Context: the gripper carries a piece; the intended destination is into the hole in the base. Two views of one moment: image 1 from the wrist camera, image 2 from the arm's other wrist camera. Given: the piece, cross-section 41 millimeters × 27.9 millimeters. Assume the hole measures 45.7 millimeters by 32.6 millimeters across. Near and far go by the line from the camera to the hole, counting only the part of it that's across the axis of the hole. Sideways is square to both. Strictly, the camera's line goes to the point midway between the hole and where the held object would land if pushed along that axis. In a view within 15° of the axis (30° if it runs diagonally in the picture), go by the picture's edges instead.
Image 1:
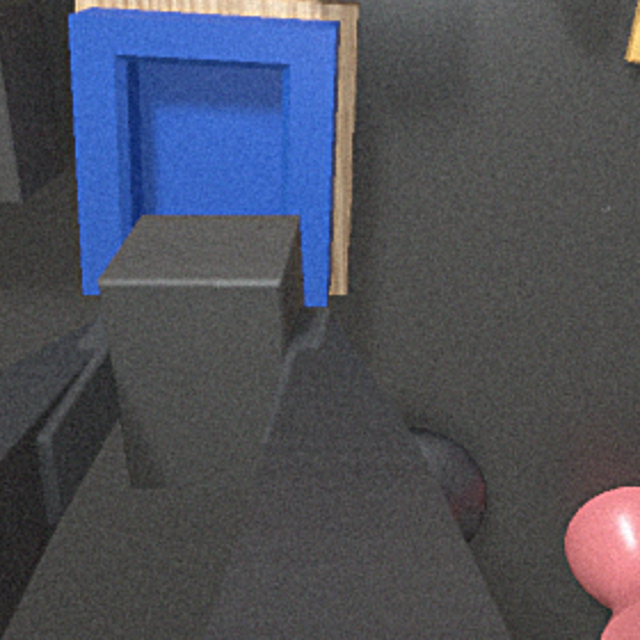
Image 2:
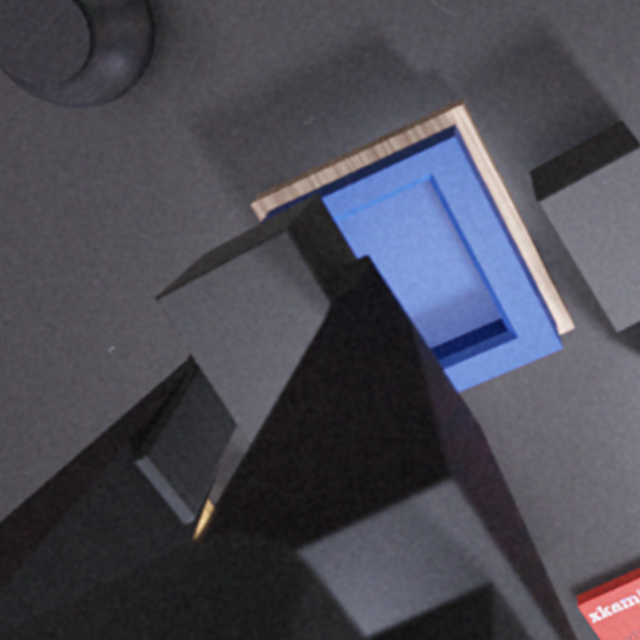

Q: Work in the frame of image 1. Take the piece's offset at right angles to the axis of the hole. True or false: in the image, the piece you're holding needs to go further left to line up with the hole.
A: True
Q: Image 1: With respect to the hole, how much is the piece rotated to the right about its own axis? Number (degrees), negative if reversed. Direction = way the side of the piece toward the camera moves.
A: -3
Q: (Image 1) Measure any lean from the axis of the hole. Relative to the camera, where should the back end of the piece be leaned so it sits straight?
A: Toward the camera
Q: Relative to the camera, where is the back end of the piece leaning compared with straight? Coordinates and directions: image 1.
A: Away from the camera
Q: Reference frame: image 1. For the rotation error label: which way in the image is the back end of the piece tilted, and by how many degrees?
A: Right, 3°
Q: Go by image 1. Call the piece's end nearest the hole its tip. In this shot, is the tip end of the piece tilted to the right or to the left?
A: It's tilted to the left.
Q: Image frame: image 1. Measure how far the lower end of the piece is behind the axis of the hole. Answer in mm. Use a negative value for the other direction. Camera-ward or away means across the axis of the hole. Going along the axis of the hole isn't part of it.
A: 9.8
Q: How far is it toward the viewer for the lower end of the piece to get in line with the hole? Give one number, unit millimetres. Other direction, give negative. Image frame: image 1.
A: 9.8
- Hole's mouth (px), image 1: x=203, y=172
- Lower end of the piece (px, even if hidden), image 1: x=231, y=311
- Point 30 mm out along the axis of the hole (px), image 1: x=158, y=231
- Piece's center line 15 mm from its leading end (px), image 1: x=210, y=365
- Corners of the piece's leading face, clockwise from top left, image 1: x=146, y=215, x=297, y=216, x=308, y=398, x=170, y=398
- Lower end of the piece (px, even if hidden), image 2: x=312, y=305
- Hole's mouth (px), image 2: x=411, y=286
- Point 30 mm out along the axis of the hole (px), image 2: x=398, y=360
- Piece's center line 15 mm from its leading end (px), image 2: x=290, y=342
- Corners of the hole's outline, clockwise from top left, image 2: x=309, y=236, x=428, y=182, x=509, y=334, x=395, y=383
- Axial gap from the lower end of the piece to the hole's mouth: 26.1 mm
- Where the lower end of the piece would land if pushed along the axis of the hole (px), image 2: x=336, y=248
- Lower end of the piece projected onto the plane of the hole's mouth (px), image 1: x=258, y=249
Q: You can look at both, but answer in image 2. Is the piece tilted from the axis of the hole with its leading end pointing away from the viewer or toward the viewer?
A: Away
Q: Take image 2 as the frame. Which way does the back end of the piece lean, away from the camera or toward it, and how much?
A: Toward the camera, 4 degrees.
